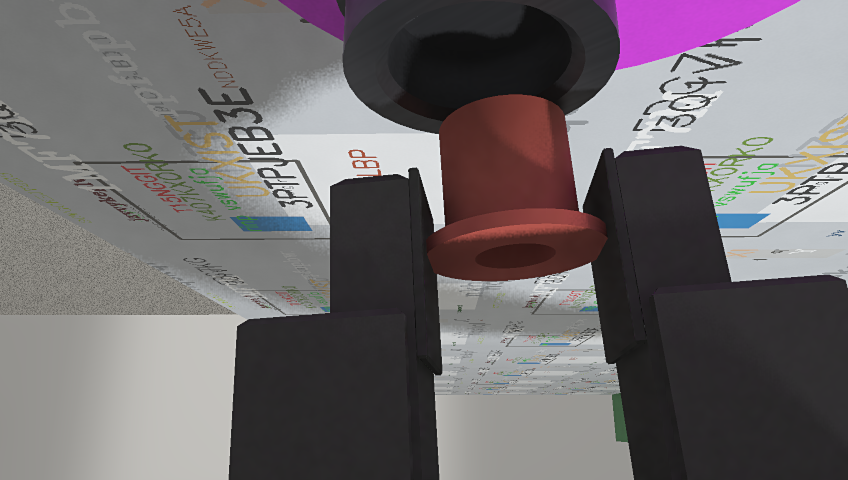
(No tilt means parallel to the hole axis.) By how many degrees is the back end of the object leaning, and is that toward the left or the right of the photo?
3.3°, toward the right.
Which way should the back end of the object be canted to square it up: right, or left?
It should be canted left.
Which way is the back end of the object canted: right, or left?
It's canted right.
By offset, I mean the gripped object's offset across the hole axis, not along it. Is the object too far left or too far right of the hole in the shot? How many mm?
Right, 2.9 mm
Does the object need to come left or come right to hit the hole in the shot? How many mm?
Left, 2.9 mm
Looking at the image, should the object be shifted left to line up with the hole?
Yes
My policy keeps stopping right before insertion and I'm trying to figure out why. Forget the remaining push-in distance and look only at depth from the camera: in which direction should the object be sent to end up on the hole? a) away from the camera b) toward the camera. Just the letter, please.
b
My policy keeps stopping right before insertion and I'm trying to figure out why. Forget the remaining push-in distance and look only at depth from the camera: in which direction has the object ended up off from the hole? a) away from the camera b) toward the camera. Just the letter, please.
a
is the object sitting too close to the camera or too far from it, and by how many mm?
too far from the camera, 13.2 mm
